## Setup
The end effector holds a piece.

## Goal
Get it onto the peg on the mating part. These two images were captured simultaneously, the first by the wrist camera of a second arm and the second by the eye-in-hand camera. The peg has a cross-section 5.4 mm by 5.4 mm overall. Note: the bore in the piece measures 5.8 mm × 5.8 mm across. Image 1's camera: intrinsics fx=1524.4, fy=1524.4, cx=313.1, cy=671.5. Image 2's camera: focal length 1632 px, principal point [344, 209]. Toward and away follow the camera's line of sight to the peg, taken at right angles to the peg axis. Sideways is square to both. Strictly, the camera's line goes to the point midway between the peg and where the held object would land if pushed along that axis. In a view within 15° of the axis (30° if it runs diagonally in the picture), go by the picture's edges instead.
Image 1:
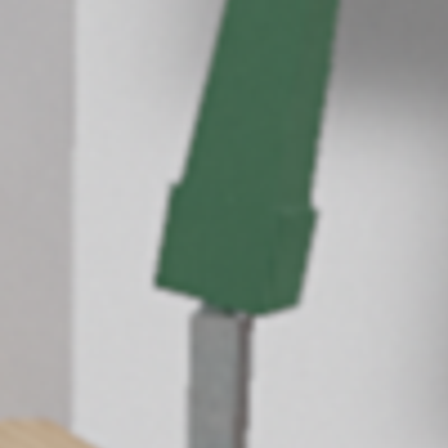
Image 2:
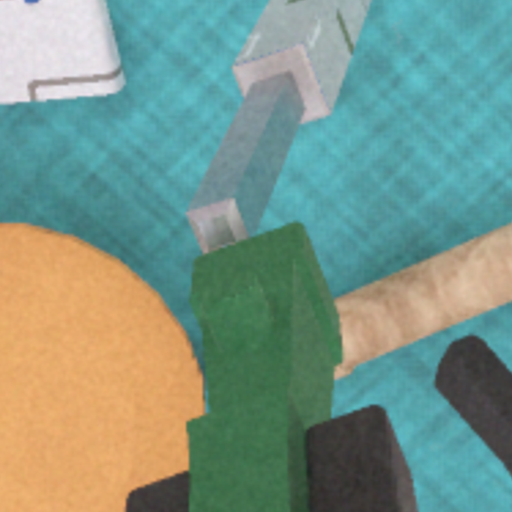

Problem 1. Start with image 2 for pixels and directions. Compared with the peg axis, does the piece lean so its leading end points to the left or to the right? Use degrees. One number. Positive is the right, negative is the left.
-8
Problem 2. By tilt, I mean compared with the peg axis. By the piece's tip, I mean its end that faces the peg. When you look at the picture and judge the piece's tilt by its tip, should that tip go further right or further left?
The tip should go further right.
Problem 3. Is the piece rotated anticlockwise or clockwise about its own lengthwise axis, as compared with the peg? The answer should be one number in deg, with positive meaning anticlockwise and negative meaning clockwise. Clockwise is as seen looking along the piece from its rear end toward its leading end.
-1
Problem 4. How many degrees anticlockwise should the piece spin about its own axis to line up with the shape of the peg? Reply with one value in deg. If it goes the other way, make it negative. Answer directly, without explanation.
1
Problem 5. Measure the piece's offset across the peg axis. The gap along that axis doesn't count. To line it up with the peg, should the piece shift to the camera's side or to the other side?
the camera's side
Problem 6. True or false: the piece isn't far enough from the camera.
False
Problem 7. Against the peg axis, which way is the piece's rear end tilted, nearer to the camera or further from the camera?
nearer
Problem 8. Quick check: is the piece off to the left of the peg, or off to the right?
It's off to the right.
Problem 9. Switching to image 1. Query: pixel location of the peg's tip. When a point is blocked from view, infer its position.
[222, 302]
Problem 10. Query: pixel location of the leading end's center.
[227, 298]
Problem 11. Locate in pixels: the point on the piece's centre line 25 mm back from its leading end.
[277, 35]
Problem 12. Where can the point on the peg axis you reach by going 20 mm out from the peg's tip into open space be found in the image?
[230, 100]
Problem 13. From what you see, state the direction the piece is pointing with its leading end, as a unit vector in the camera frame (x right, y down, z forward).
[-0.21, 0.90, 0.37]
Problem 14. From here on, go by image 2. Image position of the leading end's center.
[266, 289]
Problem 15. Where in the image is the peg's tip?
[216, 232]
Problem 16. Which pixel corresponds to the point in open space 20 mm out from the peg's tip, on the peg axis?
[177, 318]
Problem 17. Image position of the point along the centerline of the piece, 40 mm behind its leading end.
[269, 481]
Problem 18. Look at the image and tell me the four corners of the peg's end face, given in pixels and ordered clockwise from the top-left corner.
[197, 223], [224, 214], [236, 241], [208, 249]
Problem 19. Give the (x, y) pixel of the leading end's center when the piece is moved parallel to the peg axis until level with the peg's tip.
[268, 284]
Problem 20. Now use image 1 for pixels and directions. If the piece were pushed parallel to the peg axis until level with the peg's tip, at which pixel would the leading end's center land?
[226, 310]
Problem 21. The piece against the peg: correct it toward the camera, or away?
away
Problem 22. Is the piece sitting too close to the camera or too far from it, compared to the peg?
Too close
